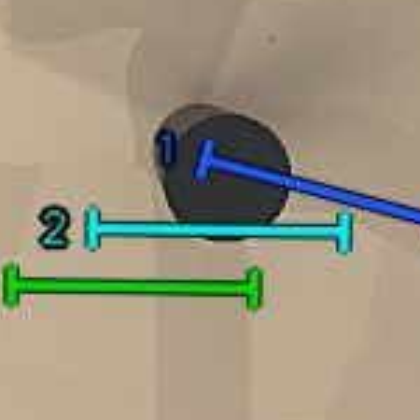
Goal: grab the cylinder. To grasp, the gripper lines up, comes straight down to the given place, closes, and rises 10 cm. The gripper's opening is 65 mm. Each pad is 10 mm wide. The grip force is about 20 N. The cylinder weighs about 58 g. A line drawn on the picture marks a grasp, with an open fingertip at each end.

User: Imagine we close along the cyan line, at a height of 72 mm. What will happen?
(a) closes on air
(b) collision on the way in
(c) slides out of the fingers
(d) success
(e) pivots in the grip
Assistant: c
